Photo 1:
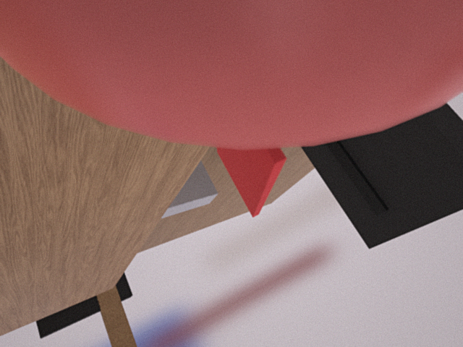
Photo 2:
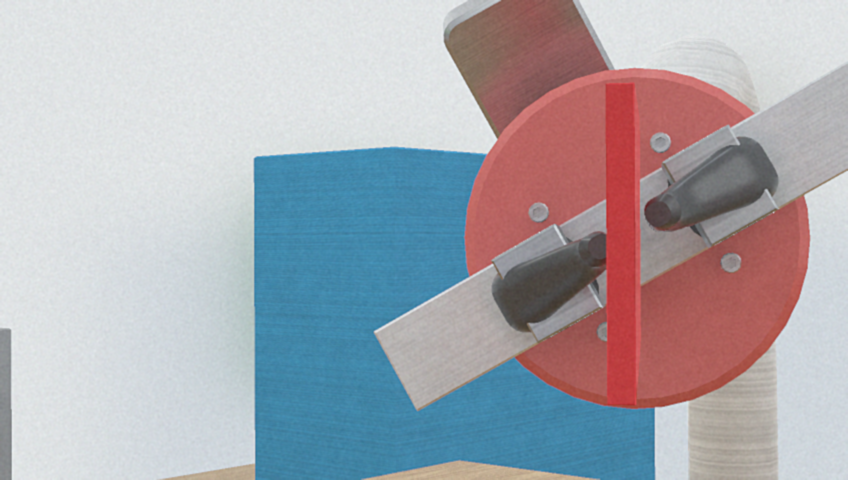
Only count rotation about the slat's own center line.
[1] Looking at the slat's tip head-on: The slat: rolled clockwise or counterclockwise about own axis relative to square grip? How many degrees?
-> clockwise, 29°
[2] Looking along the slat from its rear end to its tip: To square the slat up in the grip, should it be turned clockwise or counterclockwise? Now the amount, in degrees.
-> clockwise, 29°
